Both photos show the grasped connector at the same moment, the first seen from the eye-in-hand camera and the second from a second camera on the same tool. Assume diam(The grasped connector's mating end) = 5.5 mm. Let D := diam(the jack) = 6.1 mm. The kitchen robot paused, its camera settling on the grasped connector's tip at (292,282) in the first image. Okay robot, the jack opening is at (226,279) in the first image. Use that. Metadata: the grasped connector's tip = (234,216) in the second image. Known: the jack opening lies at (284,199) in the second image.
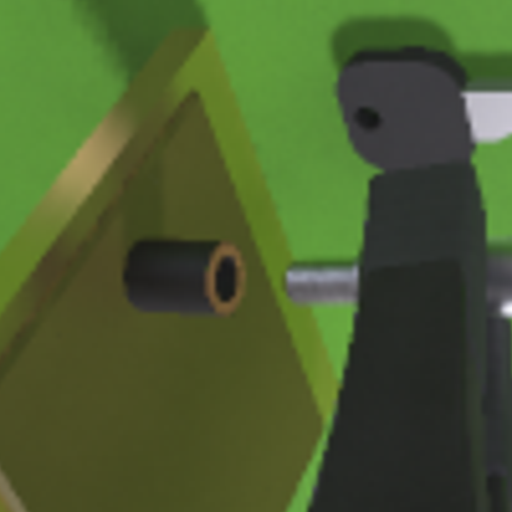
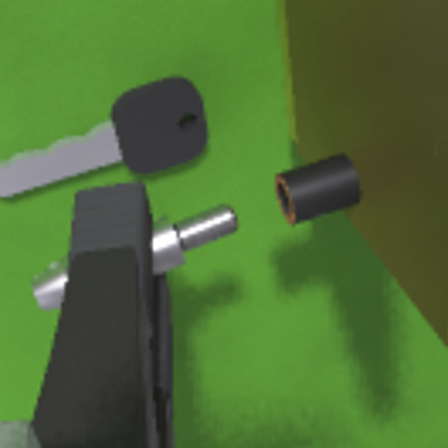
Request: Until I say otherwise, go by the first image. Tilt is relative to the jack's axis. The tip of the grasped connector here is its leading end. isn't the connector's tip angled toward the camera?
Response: no
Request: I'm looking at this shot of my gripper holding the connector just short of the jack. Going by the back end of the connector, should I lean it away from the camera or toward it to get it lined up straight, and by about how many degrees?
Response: Away from the camera, 3.8°
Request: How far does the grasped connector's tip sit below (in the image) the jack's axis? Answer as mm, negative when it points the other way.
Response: 0.0
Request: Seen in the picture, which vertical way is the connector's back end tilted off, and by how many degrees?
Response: Up, 3.8°
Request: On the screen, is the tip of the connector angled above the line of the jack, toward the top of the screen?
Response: No
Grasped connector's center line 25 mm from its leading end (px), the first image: (480,278)
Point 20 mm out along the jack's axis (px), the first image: (372,286)
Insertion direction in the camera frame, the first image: [-0.93, -0.05, 0.37]
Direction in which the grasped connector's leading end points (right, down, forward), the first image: [-0.90, 0.01, 0.43]
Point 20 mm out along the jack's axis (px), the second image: (175,234)
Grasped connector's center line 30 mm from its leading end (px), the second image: (75,280)
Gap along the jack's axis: 9.2 mm
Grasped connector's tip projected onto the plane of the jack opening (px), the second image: (284,200)
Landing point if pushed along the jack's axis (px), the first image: (226,278)
